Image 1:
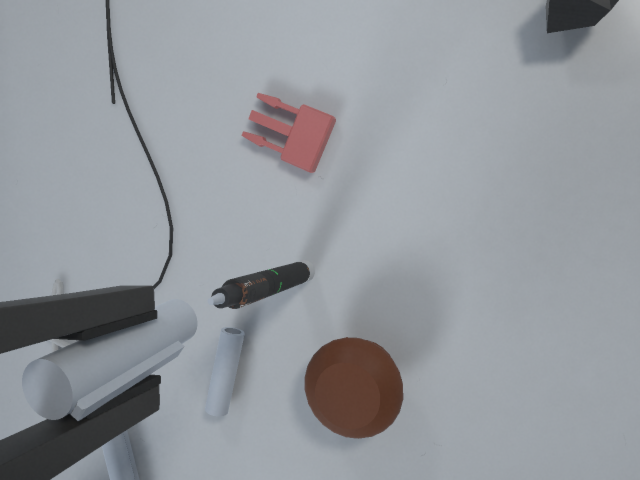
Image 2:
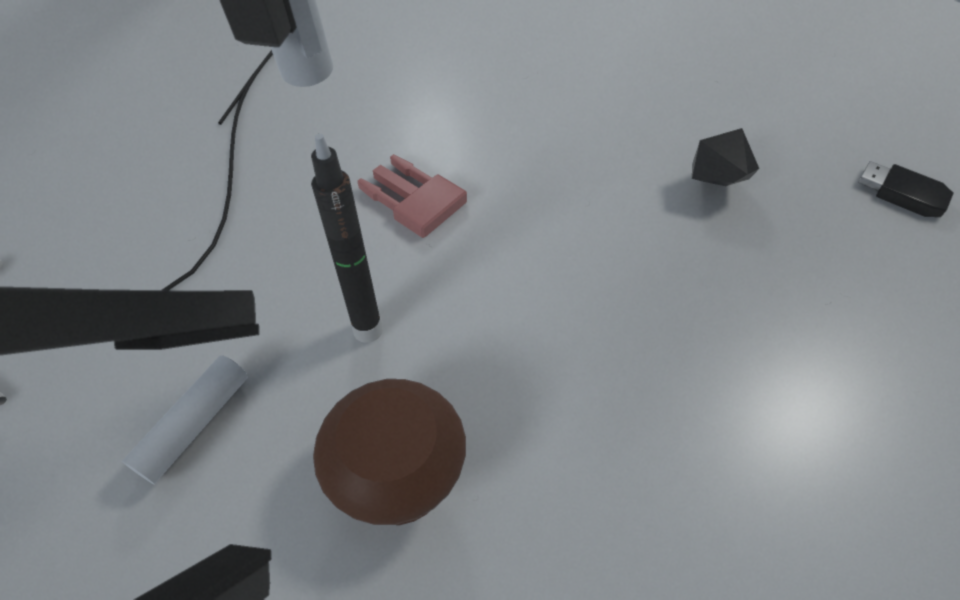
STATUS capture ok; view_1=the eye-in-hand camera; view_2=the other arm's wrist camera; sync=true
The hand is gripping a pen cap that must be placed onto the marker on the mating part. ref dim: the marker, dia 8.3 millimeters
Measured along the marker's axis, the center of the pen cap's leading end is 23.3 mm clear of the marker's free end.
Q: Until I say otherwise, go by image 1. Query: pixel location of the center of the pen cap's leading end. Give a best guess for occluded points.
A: (178, 320)
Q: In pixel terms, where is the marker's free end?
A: (210, 301)
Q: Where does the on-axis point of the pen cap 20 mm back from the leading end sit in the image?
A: (135, 343)
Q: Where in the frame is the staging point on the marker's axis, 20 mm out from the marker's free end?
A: (177, 312)
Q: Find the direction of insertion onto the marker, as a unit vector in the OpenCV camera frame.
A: [0.30, -0.04, 0.95]
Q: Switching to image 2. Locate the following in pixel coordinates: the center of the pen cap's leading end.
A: (307, 69)
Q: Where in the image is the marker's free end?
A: (319, 136)
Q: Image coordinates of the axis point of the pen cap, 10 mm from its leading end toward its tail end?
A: (296, 35)
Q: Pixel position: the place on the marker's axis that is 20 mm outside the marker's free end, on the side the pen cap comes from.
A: (303, 75)
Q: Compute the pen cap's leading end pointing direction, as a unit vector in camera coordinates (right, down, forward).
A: [0.02, 0.50, 0.86]
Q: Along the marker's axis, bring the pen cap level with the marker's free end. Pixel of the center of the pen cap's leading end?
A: (325, 141)
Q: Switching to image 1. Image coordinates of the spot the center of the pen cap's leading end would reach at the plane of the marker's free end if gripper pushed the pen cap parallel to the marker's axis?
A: (217, 306)
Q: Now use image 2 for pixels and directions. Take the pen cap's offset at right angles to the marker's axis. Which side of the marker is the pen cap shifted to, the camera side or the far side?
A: The camera side, 2.8 mm.
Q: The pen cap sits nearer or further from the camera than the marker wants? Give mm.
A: Nearer, 2.8 mm.
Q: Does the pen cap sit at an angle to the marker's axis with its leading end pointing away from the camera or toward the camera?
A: Away
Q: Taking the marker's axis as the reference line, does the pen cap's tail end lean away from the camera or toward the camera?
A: Toward
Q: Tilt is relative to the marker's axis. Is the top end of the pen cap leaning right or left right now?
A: Left
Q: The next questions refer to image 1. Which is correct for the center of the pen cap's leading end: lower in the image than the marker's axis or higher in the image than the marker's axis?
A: Lower
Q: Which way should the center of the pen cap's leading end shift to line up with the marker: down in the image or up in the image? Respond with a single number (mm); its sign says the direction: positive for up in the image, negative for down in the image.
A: 2.4
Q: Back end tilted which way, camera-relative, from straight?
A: Away from the camera.
